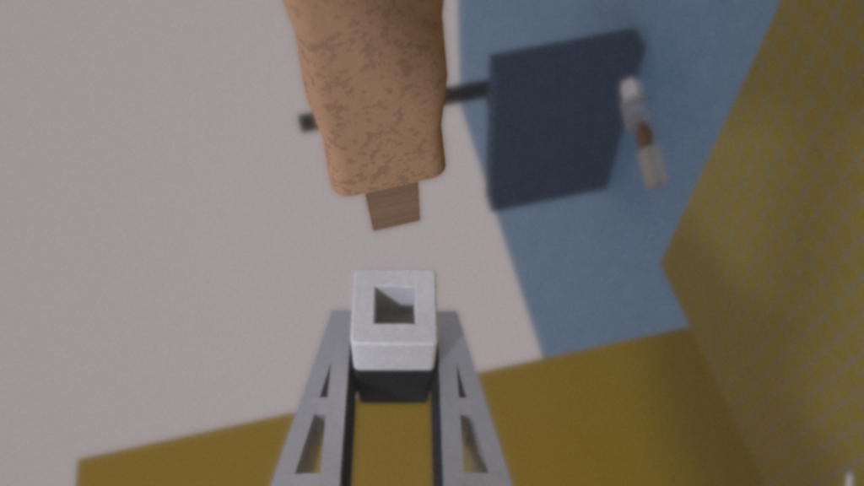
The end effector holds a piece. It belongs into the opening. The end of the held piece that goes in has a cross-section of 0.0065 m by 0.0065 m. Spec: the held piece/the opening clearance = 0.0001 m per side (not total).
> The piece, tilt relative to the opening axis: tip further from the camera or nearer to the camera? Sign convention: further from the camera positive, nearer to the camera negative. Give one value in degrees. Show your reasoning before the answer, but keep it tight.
Tip at (391, 206)
30 mm back along its center line: (371, 46)
If it were straight, that would be at (392, 27)
The difference has a component of 18.4 px nearer to the camera
At about 7.15 px/mm, that's 18.4 / 7.15 = 2.6 mm
Its rear end leans asin(2.6 / 30) = 5° that way, so its tip points further from the camera
So: 5
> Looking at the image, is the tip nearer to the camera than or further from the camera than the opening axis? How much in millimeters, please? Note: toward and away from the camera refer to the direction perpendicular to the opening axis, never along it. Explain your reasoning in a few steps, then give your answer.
Tip at (391, 206), opening at (394, 304)
Gap along the axis ≈ 24.4 mm
Pushed straight in, it lands at (391, 290)
Its miss has a component of 13.9 px further from the camera
Scale that way ≈ 5.36 px/mm
Offset = 13.9 / 5.36 = 2.6 mm
So: further, 2.6 mm
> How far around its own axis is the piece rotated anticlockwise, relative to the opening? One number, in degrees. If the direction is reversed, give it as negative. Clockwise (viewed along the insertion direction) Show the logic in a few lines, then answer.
Across its tip, its midline runs from (368, 212) to (415, 201)
Matched to the opening, that would run from (367, 207) to (415, 206)
So it's rolled about 13° anticlockwise
So: 13
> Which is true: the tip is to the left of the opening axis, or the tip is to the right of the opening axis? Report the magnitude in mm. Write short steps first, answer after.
Tip at (391, 206), opening at (394, 304)
Gap along the axis ≈ 24.4 mm
Pushed straight in, it lands at (391, 290)
Its miss has a component of 3.6 px to the left
Scale that way ≈ 6.01 px/mm
Offset = 3.6 / 6.01 = 0.6 mm
So: left, 0.6 mm
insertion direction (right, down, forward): [-0.05, 0.53, 0.85]
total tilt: 6°
